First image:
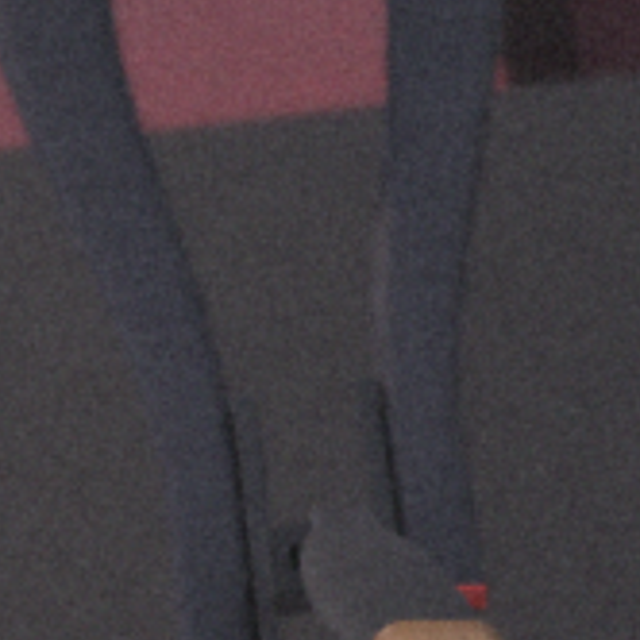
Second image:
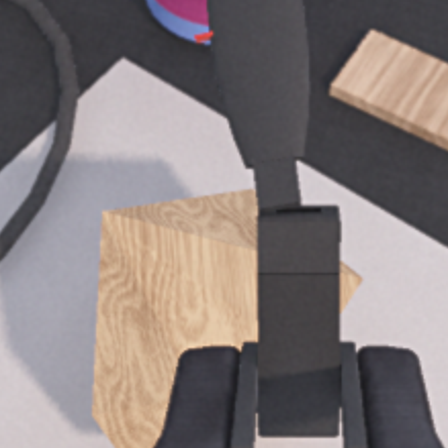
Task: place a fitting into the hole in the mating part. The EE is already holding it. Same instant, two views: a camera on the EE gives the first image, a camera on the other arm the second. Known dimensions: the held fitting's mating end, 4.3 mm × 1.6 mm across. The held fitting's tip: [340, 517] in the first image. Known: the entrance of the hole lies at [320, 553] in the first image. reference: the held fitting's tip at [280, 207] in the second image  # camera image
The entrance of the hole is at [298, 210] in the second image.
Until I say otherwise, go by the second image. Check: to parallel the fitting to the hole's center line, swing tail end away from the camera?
no

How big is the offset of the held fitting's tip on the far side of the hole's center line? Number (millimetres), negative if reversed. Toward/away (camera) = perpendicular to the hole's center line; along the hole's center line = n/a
-2.2

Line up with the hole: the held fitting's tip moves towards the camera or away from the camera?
away

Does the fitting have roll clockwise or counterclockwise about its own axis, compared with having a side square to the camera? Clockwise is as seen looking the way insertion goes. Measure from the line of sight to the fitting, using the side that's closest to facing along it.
clockwise

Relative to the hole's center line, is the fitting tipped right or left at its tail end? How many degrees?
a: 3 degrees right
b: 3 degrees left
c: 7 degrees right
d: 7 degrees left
d

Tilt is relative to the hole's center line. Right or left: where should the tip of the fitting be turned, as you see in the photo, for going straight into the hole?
left

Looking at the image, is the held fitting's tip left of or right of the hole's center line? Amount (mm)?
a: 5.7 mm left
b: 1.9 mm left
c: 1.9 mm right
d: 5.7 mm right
b

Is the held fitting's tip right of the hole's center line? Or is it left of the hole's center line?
left
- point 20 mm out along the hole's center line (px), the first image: [301, 476]
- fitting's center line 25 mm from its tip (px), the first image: [399, 618]
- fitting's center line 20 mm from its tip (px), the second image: [257, 28]
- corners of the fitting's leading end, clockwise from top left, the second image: [257, 208], [299, 201], [302, 205], [261, 212]
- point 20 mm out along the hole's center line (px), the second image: [298, 15]
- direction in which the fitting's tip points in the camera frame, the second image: [0.13, 0.94, -0.33]
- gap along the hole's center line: 1.0 mm
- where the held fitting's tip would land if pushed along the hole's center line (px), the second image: [280, 216]
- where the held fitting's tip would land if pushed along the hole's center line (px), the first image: [341, 520]

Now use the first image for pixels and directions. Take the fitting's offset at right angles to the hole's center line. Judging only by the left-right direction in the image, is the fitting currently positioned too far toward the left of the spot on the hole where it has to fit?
No
